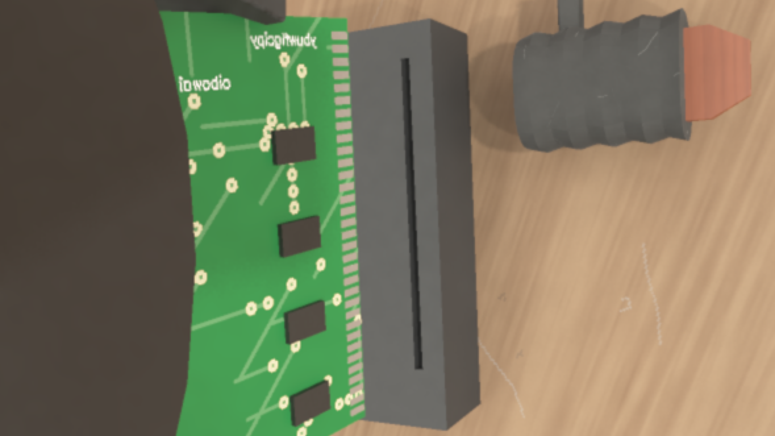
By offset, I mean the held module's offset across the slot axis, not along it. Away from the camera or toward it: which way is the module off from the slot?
toward
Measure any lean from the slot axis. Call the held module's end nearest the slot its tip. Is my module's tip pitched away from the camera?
No.
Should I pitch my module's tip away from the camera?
Yes.
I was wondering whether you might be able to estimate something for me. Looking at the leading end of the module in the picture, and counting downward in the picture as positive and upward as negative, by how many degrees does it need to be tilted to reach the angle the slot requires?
+5°
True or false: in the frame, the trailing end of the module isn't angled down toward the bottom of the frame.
False
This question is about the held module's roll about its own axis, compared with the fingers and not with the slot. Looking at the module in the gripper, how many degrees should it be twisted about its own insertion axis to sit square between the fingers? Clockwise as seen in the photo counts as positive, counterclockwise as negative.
-7°
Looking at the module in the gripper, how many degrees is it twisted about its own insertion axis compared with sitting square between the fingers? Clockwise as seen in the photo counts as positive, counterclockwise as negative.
7°
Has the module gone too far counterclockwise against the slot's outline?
No
